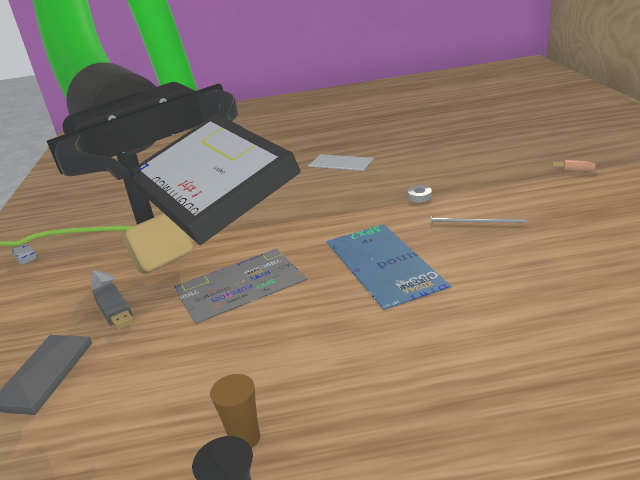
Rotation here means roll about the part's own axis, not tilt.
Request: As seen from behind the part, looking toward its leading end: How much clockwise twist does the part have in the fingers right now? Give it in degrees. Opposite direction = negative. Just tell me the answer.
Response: +13
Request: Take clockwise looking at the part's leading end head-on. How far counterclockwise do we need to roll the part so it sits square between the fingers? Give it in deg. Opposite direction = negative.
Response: -13
